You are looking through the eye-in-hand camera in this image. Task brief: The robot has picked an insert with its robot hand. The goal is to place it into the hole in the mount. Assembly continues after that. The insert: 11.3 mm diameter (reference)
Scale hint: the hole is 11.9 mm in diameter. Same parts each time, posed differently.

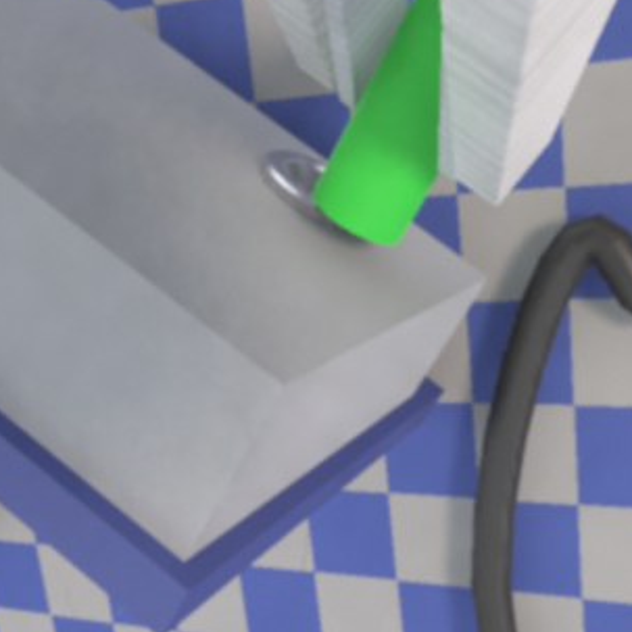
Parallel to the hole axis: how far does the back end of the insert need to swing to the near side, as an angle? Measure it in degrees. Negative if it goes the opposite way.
0
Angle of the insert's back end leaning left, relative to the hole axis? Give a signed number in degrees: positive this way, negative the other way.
0

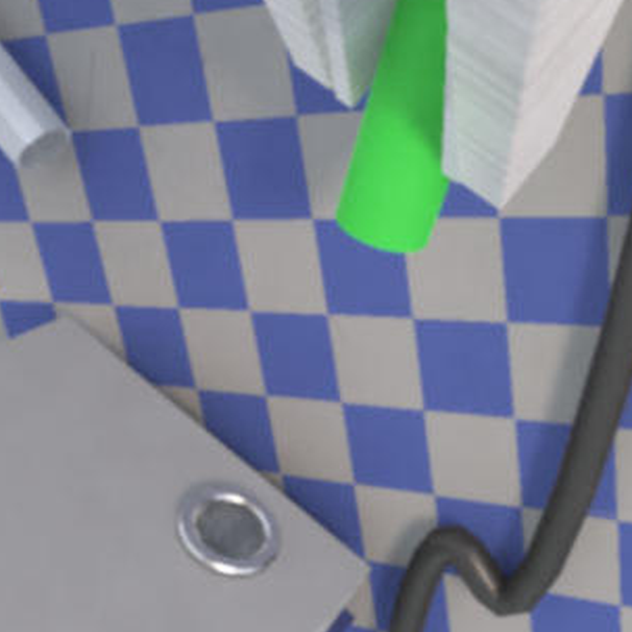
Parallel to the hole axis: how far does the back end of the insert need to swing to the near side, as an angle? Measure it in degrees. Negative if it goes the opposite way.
2
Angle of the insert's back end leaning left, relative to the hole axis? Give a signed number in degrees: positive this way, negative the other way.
10

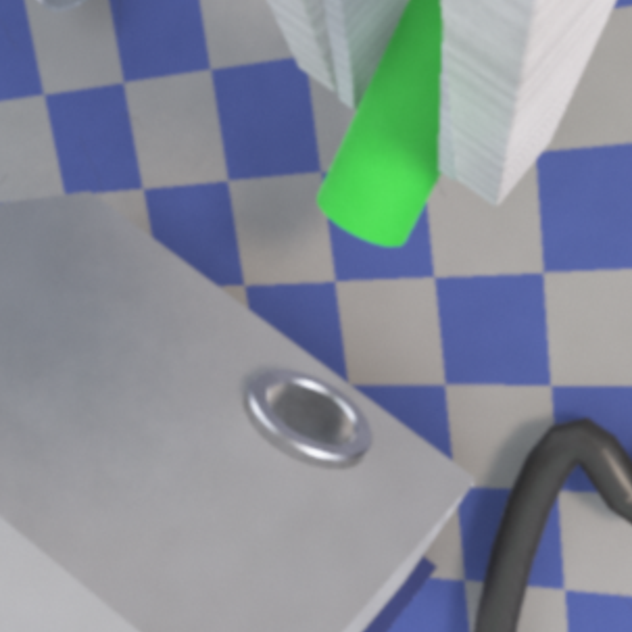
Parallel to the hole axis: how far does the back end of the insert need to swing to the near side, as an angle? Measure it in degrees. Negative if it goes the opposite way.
-1
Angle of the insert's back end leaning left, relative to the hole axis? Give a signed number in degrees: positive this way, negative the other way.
1
